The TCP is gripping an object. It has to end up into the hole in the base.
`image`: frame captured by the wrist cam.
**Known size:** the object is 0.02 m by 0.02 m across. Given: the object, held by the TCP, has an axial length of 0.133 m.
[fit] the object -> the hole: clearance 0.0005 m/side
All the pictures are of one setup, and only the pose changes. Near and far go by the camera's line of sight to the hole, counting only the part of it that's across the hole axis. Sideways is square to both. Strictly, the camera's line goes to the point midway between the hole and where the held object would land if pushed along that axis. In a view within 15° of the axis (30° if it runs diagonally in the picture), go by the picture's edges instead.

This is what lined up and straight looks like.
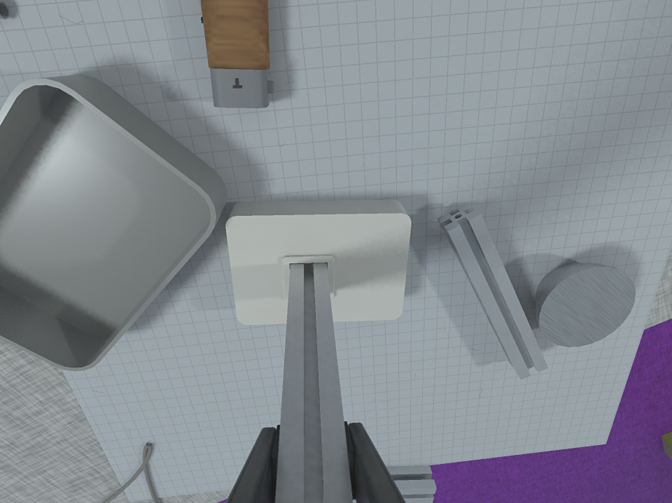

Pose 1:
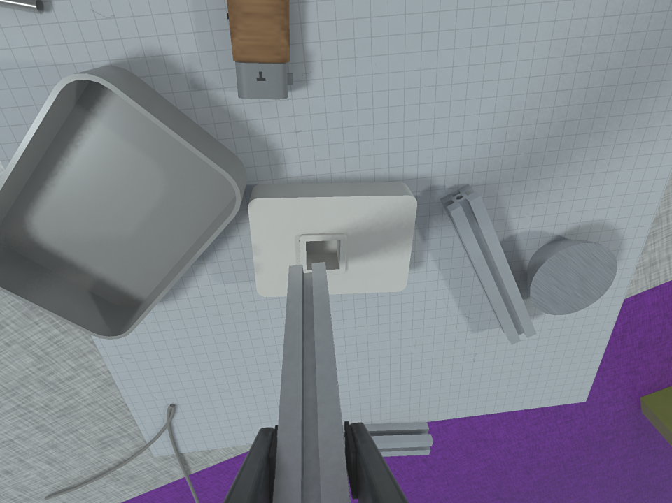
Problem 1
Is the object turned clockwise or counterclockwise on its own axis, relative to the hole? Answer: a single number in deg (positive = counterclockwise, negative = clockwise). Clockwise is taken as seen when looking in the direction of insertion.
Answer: 6

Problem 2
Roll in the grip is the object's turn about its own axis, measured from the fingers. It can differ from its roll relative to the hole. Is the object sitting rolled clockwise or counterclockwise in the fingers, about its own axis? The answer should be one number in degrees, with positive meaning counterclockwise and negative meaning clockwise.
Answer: 6

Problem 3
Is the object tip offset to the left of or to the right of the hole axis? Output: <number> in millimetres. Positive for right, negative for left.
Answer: -9.4

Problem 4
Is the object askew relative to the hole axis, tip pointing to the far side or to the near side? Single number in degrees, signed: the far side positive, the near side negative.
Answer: 4
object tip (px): (309,279)

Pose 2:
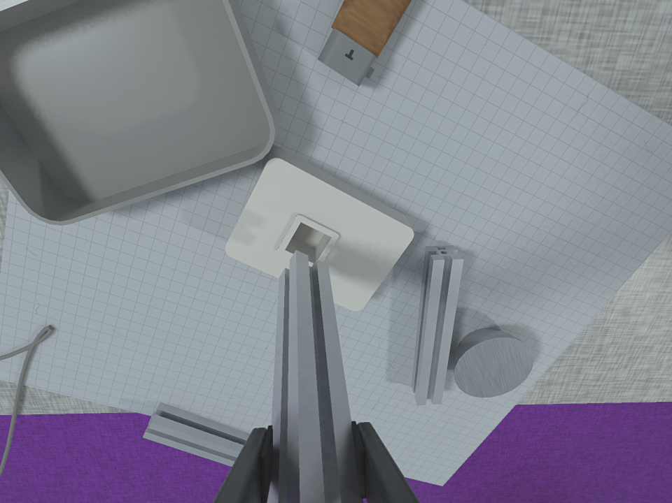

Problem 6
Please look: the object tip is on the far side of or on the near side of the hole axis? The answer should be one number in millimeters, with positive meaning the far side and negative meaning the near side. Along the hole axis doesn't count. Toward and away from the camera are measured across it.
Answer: 4.5

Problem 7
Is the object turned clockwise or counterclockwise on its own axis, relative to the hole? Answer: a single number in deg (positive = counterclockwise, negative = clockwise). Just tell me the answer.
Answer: -1

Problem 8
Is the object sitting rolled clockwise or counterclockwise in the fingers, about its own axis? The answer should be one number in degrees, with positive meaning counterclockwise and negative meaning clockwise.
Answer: -30

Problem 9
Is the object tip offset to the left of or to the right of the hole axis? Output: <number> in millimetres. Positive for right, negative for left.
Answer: -2.5

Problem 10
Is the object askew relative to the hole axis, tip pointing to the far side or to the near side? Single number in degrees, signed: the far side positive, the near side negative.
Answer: -2
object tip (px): (303,271)

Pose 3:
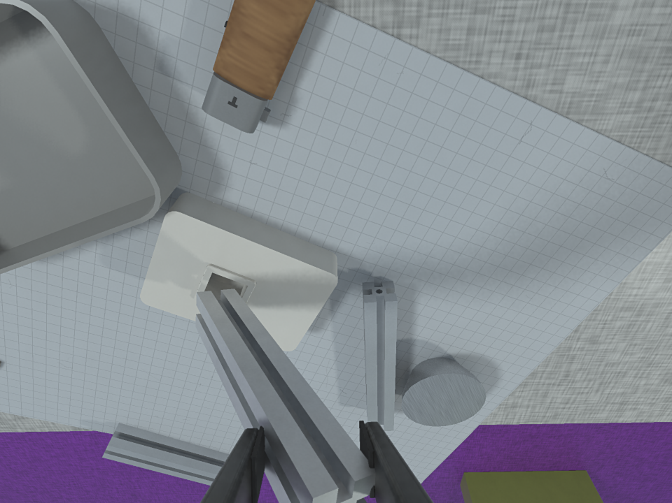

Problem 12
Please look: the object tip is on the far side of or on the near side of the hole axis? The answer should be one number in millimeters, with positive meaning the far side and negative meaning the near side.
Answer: -1.0

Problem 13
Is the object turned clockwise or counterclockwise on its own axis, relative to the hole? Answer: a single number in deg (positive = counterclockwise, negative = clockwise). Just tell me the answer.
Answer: 15

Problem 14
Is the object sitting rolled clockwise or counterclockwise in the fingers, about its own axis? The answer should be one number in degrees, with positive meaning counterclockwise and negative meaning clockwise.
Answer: -8

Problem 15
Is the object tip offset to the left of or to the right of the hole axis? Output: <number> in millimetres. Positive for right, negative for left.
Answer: -1.9

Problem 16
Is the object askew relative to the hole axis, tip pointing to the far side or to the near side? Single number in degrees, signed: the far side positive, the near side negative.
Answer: 23
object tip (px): (215,307)

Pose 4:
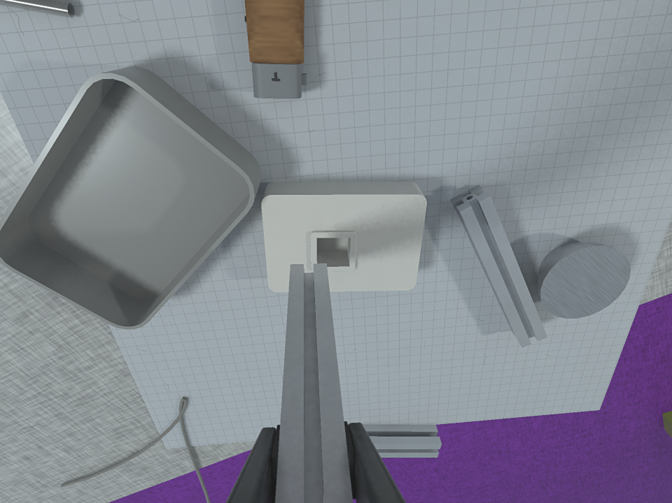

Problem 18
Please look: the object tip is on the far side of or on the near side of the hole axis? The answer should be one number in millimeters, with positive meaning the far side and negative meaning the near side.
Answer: -0.4

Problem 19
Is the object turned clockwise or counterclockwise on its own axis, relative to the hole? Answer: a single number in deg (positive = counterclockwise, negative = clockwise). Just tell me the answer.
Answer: 0

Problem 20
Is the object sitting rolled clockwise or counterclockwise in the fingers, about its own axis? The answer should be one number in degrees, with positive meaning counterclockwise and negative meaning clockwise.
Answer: 0

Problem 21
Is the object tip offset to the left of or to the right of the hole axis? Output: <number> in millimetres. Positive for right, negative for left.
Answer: -15.0

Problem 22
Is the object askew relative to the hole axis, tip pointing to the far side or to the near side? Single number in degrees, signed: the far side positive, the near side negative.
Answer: 3
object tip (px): (308,279)

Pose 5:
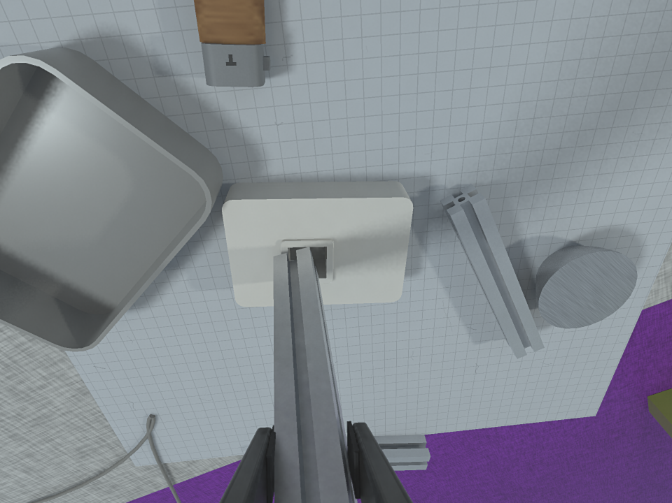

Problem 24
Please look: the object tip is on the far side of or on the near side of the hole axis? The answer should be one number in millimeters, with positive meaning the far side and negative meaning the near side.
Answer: 0.7

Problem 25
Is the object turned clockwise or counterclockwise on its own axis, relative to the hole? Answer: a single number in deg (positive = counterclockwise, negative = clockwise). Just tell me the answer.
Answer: 14

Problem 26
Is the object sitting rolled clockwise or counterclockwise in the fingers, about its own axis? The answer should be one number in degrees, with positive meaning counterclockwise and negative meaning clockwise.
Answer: 14

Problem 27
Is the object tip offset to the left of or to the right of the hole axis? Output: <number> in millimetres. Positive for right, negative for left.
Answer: -6.2

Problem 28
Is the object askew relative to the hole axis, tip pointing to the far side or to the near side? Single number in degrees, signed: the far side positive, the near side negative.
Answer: 1
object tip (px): (296,266)

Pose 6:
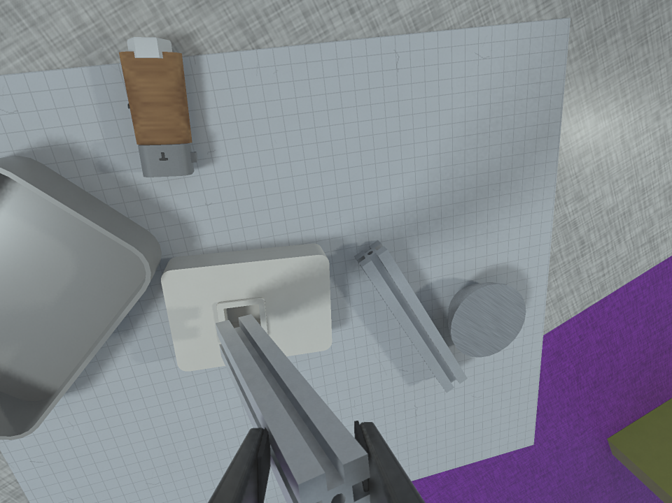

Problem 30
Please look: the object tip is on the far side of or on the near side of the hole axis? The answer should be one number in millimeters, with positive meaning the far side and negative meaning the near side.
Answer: -3.9

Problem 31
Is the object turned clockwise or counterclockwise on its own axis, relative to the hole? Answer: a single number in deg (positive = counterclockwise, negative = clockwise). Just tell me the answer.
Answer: 2

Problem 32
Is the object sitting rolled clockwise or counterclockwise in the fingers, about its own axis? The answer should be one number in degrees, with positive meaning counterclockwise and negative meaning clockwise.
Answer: 6

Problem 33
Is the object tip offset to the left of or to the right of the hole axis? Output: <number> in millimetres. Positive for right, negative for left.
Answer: -3.9

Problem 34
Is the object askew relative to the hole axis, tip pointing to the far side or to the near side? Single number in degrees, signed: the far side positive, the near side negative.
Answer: 11
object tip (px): (236,335)
